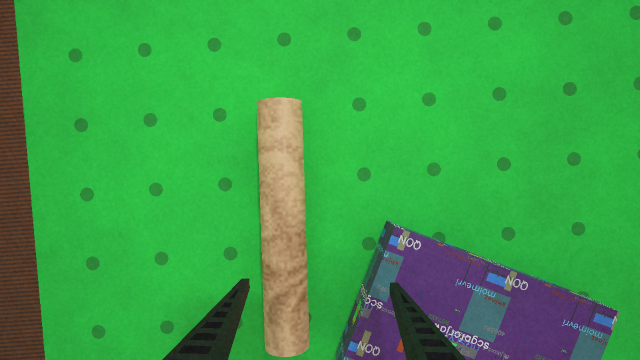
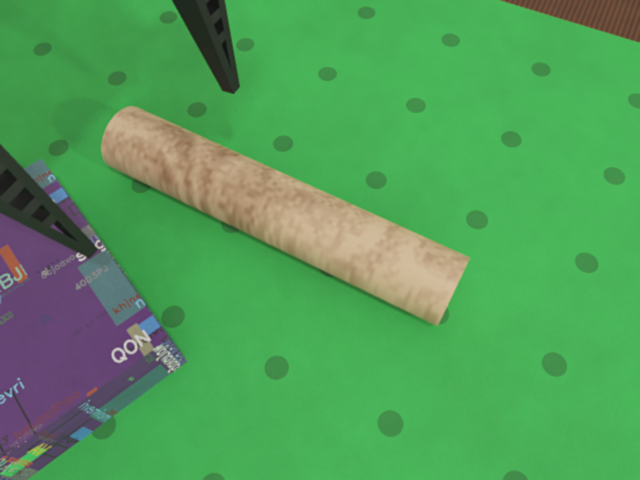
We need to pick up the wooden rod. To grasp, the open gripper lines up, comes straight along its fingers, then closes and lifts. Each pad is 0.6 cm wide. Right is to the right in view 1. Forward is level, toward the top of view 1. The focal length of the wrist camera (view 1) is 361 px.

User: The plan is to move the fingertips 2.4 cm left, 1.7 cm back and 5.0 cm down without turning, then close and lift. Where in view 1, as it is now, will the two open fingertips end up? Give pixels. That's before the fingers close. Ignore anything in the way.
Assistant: [228, 286] and [338, 289]

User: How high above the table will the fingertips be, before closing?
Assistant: 0.7 cm

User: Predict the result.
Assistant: It's held firmly, and lifts cleanly.

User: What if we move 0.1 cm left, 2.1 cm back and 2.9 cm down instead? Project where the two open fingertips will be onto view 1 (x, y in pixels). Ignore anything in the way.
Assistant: [258, 304] and [379, 307]

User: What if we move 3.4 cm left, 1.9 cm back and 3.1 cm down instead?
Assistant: [203, 299] and [323, 303]

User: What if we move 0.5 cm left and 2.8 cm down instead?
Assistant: [251, 268] and [372, 272]

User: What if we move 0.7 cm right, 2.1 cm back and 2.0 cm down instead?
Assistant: [269, 309] and [395, 313]
